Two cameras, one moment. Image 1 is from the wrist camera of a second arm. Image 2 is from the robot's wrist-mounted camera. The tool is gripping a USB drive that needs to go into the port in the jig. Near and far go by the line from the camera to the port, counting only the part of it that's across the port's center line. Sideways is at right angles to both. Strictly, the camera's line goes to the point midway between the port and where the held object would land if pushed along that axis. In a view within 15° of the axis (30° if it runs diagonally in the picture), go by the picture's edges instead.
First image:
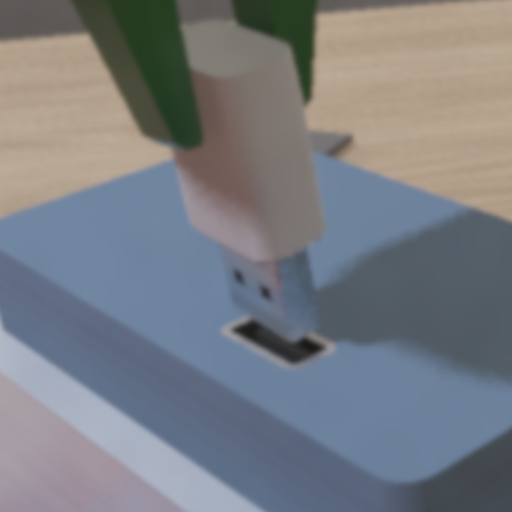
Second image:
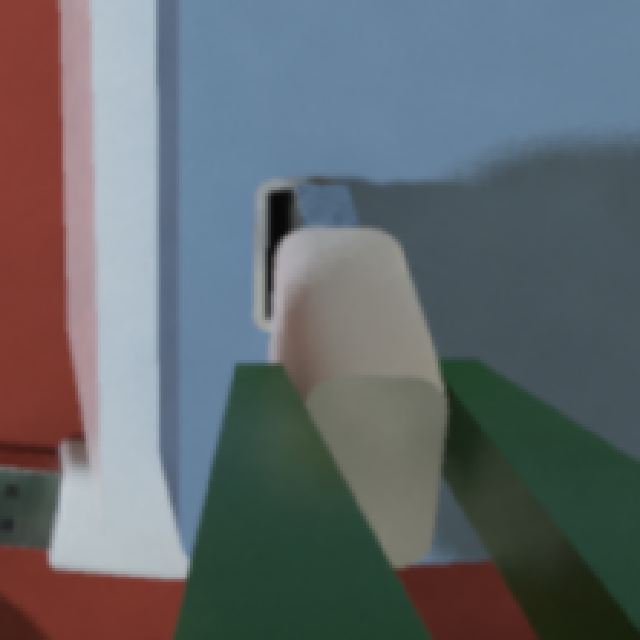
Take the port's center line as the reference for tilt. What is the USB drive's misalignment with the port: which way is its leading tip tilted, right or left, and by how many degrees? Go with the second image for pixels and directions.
Right, 7 degrees

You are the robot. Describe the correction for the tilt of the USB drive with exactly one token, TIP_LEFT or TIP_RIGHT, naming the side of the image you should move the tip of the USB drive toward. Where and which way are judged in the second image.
TIP_LEFT

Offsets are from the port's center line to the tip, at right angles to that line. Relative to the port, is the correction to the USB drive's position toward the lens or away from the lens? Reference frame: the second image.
Away from the lens

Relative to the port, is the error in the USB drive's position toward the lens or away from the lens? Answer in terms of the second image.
Toward the lens
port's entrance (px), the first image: [277, 339]
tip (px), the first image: [277, 316]
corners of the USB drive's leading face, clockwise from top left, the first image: [232, 307], [262, 290], [323, 327], [292, 344]
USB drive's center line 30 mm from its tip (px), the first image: [224, 77]
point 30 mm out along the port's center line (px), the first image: [241, 88]
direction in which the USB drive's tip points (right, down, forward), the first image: [0.10, 0.80, 0.59]
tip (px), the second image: [316, 245]
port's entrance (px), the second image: [295, 255]
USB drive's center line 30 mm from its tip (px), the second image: [363, 446]
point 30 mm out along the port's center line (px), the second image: [382, 436]
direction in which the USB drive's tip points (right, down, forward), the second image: [0.10, -0.40, 0.91]
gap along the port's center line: 1.7 mm
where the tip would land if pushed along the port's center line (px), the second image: [312, 236]
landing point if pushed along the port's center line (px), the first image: [278, 329]

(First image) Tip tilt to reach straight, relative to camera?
6° toward the camera.

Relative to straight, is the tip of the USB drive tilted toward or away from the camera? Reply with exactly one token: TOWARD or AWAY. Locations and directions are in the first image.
AWAY
